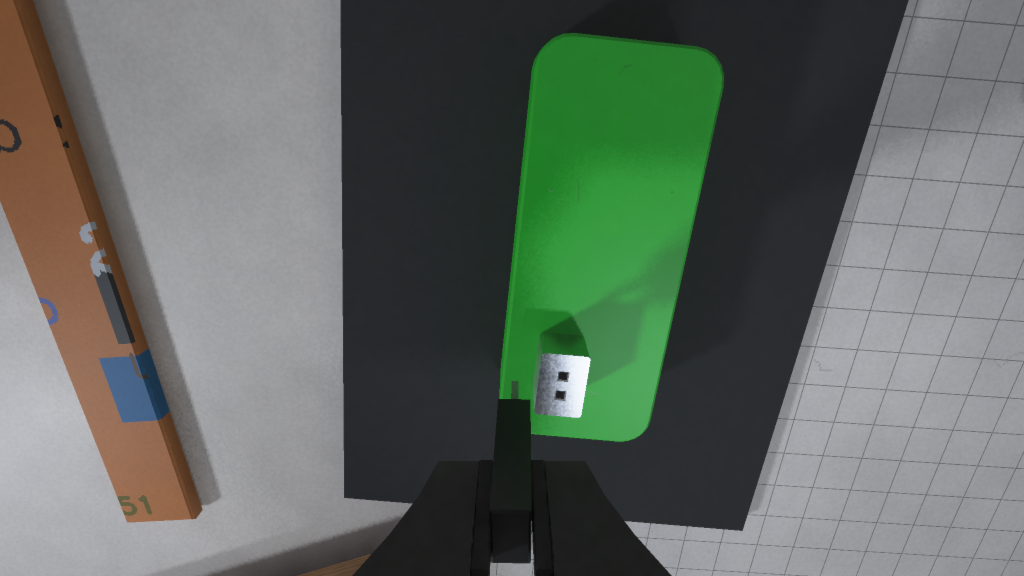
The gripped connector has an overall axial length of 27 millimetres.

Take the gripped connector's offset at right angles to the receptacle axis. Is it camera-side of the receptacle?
Yes.

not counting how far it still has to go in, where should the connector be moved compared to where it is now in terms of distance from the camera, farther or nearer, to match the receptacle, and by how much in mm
farther, 1.6 mm

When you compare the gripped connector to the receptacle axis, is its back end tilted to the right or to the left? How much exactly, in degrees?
Left, 1.4°

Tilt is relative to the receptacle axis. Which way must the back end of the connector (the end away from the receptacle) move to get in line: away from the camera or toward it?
Toward it

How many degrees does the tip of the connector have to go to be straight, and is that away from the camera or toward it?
3.7°, away from the camera

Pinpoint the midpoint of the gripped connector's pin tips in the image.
[515, 393]

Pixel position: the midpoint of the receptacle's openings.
[561, 386]

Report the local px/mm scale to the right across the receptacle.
6.2

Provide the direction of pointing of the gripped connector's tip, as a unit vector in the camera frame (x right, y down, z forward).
[0.02, -0.41, 0.91]

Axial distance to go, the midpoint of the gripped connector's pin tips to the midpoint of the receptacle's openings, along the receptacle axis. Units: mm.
3.9 mm

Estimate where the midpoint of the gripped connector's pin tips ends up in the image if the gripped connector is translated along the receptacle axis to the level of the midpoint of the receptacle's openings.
[515, 380]

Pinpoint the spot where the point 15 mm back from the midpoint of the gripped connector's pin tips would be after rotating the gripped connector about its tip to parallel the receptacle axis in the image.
[515, 455]
